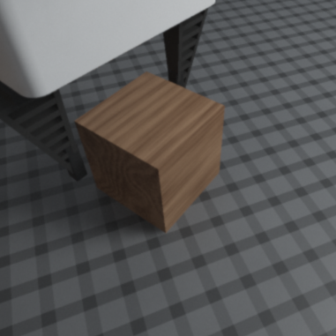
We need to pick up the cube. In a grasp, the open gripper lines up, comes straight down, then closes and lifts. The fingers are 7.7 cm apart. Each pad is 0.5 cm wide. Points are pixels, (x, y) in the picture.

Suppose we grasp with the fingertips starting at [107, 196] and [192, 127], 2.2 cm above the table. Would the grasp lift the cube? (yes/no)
yes
